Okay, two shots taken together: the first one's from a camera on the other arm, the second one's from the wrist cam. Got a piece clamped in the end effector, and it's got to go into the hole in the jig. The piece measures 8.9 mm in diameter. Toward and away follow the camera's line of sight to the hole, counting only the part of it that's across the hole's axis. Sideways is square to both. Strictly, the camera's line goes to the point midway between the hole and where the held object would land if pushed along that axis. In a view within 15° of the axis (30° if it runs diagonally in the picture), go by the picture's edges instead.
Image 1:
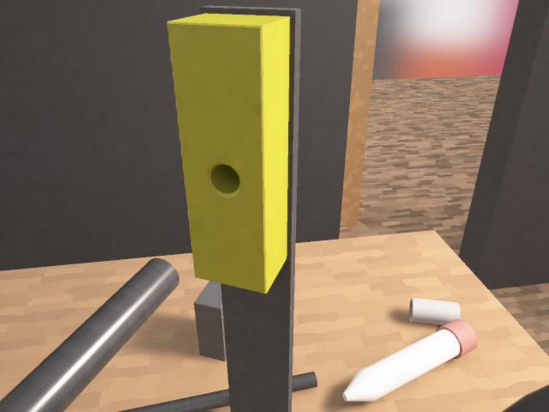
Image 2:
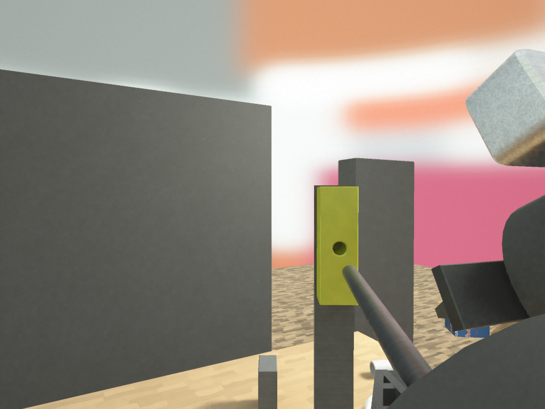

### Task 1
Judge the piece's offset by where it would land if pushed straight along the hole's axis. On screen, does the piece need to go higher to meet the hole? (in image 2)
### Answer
Yes

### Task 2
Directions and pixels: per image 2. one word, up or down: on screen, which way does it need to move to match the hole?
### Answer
up

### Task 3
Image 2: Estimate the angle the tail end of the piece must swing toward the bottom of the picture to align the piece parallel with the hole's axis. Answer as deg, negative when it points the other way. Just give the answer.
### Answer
-1
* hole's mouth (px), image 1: (223, 180)
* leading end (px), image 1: (163, 273)
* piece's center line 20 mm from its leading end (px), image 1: (105, 332)
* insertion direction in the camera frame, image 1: [0.34, -0.45, 0.83]
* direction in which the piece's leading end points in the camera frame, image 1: [0.37, -0.46, 0.80]
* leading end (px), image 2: (349, 272)
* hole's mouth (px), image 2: (339, 248)
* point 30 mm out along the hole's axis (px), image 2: (348, 256)
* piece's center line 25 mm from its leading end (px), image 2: (357, 284)
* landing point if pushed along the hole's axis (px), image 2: (339, 261)
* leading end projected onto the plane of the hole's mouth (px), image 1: (225, 207)
